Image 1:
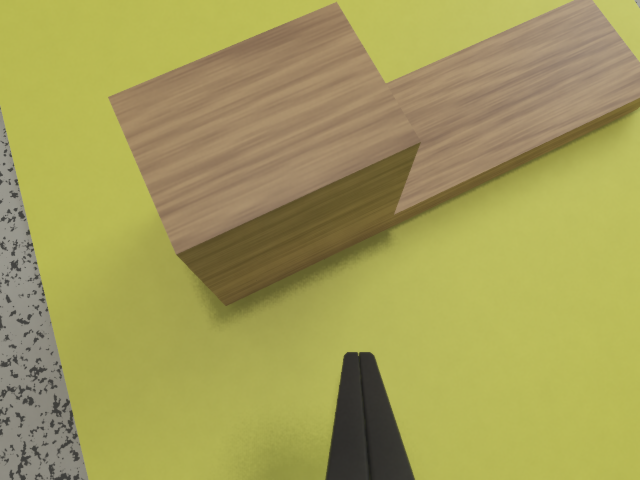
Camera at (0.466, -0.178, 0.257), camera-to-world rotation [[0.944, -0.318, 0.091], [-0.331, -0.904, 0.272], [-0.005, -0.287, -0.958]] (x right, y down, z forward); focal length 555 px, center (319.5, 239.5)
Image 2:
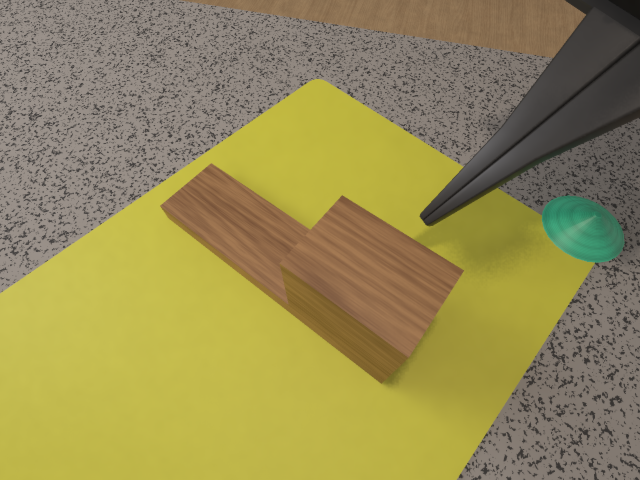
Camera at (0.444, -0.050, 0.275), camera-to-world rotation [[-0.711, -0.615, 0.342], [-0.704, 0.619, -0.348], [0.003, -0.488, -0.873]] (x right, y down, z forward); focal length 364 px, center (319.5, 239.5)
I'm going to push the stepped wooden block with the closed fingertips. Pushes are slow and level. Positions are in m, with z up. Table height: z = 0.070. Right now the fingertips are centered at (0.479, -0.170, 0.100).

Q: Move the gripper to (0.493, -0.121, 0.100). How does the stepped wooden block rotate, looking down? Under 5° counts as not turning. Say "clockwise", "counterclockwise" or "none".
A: none

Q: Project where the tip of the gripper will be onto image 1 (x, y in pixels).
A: (344, 188)

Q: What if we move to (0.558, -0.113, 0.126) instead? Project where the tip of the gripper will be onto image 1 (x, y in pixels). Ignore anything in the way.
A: (559, 53)

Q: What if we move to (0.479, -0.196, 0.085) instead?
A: (386, 448)

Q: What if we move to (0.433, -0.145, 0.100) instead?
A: (173, 331)

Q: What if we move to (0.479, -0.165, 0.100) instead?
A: (352, 341)

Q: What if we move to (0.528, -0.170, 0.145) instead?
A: (593, 261)

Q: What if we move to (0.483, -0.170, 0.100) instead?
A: (369, 354)
